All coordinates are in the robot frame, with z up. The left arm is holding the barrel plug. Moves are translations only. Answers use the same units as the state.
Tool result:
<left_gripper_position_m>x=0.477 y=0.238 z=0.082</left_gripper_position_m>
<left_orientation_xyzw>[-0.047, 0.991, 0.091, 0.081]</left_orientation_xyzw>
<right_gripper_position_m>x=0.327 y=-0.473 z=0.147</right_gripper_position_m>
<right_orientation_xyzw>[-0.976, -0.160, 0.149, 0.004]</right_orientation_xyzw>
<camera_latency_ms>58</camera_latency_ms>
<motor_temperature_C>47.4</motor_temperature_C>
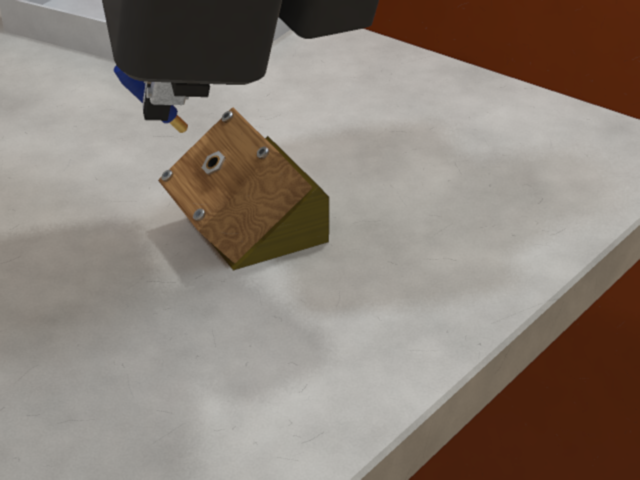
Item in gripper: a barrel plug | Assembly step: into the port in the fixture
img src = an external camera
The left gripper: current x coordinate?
0.477 m

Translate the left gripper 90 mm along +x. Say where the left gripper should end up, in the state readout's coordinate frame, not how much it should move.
x=0.567 y=0.238 z=0.082

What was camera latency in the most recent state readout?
58 ms
